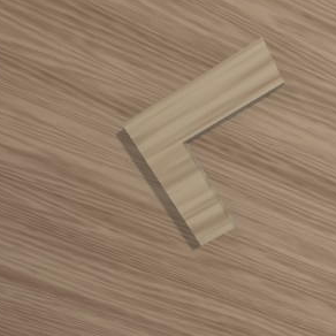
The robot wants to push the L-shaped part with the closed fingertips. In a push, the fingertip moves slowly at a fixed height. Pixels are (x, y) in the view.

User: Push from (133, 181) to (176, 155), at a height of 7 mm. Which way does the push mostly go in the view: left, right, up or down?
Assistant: right

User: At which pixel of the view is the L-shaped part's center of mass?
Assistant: (199, 141)

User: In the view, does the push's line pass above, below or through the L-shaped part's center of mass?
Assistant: Through it

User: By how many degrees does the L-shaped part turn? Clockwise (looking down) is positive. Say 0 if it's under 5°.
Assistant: 0
